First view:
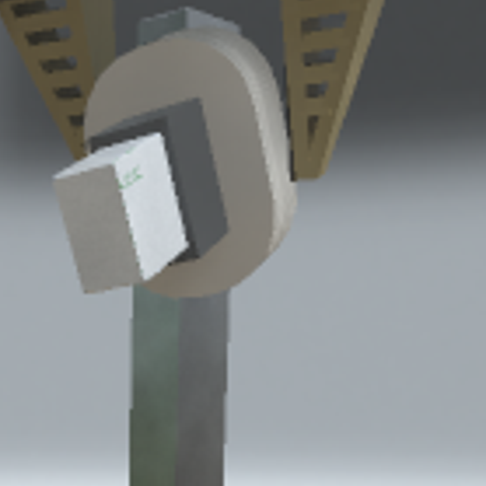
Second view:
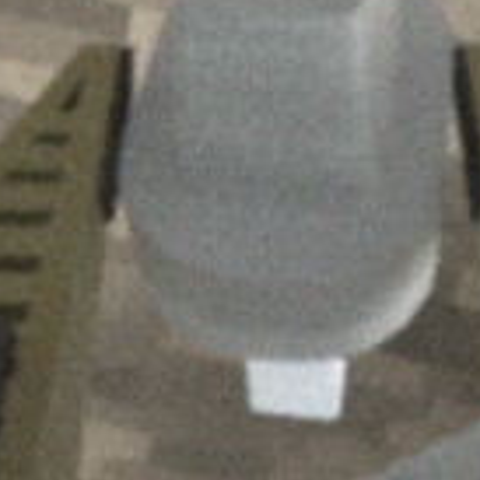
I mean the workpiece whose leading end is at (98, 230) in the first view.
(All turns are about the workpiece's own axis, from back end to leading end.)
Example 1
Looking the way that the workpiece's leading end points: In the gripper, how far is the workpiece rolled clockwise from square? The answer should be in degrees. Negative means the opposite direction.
8.3
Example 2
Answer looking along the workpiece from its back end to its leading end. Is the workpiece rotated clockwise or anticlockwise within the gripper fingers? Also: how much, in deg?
8.3° clockwise
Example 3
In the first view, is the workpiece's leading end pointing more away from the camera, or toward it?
Toward
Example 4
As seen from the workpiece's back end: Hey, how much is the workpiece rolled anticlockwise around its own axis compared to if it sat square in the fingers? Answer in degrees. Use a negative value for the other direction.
-8.3
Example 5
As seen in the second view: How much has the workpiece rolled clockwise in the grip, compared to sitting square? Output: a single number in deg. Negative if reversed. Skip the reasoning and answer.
8.3
